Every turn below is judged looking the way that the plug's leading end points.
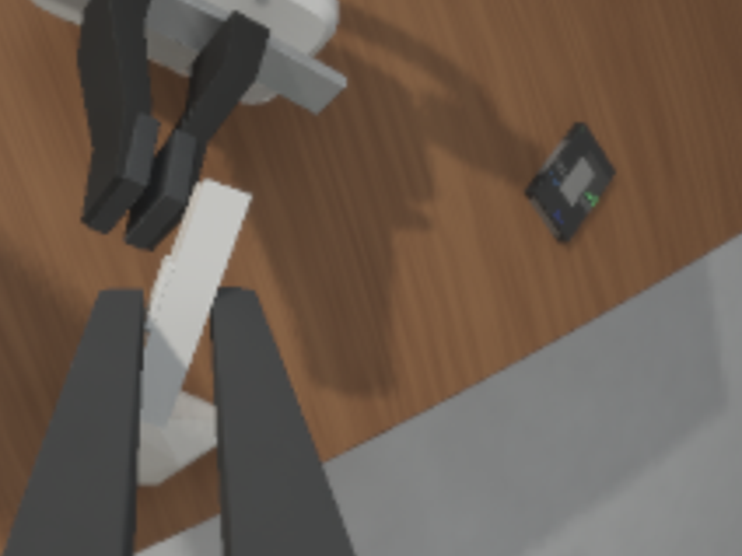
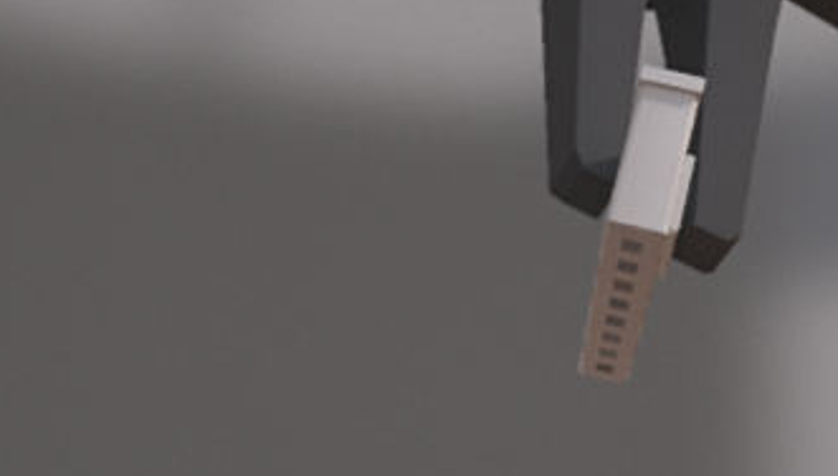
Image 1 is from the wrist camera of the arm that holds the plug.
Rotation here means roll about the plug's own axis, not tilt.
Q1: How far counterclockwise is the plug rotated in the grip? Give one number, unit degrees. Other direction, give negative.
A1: -20
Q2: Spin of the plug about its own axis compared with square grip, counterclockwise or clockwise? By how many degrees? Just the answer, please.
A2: Clockwise, 20°
